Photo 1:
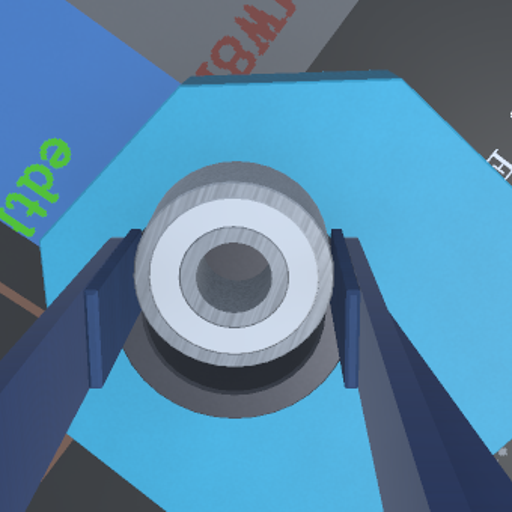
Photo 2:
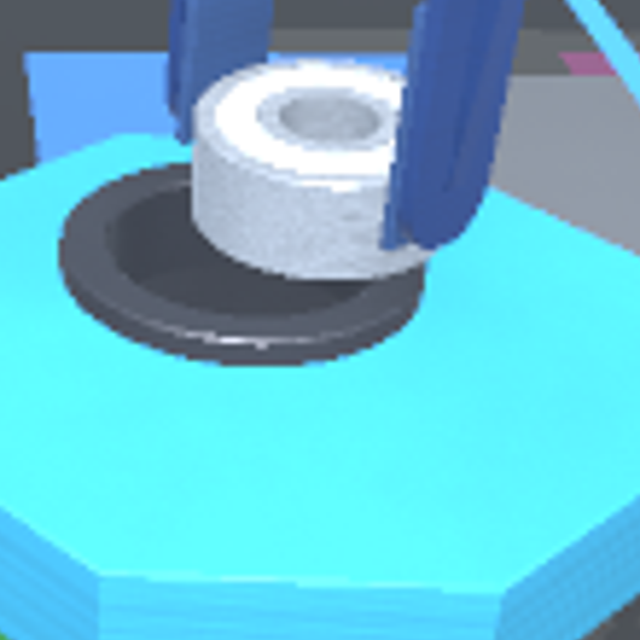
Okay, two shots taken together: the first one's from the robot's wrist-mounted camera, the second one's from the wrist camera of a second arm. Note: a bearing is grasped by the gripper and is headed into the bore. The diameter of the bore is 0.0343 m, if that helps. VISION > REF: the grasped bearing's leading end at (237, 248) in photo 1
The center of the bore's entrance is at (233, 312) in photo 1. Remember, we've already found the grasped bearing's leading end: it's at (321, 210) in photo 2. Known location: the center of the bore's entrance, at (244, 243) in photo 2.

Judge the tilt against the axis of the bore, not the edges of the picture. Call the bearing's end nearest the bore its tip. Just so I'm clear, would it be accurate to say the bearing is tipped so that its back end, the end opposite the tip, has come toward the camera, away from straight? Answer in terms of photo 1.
No

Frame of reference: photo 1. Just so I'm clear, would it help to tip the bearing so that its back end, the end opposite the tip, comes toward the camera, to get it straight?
Yes

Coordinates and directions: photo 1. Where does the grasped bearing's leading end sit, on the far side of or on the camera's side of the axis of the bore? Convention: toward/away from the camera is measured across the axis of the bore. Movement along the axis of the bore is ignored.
camera's side

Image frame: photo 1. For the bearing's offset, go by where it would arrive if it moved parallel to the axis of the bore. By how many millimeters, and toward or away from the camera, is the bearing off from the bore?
13.1 mm toward the camera.
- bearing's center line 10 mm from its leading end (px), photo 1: (235, 270)
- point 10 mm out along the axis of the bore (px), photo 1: (230, 336)
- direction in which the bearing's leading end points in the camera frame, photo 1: [-0.01, -0.26, 0.97]
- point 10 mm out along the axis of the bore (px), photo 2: (250, 171)
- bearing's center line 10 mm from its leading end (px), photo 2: (327, 141)
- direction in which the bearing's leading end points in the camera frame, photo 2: [-0.05, 0.79, 0.61]
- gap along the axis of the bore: 0.8 mm
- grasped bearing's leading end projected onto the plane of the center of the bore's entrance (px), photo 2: (320, 215)
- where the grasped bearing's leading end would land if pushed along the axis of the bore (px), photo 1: (238, 247)

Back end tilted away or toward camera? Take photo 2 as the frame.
toward

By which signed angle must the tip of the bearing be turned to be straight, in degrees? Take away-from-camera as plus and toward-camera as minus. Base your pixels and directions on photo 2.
-1.9°
